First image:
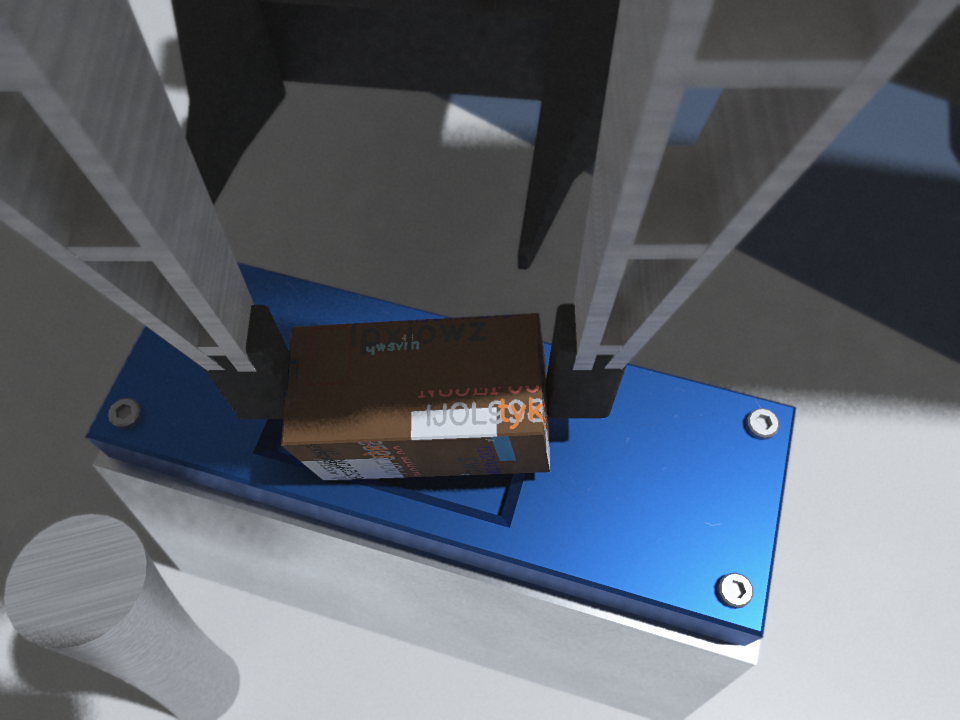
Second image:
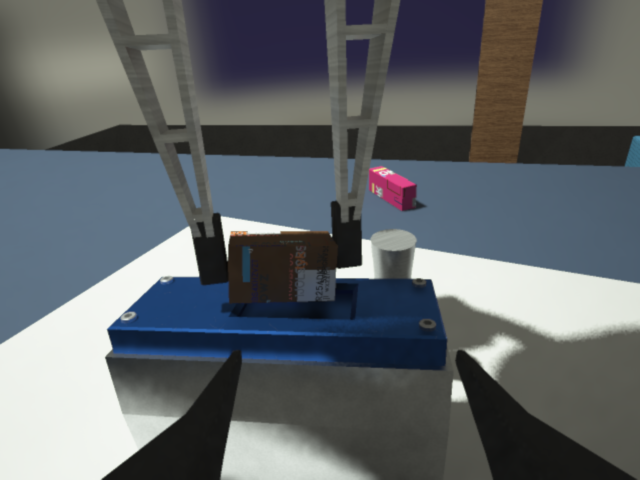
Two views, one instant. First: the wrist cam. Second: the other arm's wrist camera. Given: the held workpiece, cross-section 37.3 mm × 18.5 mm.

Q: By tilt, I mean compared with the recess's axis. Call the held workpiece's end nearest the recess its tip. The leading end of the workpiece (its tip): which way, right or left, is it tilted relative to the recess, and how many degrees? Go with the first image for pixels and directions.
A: Right, 7°

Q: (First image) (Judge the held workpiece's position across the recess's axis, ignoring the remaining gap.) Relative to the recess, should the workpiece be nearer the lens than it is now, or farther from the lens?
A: Farther

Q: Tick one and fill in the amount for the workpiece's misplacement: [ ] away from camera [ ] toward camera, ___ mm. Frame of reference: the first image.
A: Toward camera, 2.9 mm

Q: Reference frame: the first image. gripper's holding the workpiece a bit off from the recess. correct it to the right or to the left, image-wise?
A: to the left

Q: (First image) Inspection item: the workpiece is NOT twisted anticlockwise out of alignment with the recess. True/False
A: False

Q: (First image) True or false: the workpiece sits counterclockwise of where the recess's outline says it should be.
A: True.

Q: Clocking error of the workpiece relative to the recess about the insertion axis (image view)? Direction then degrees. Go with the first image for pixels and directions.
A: CCW 17 deg

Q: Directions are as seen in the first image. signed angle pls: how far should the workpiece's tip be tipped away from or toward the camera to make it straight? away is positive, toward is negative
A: -3°

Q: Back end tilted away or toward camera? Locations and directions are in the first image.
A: toward
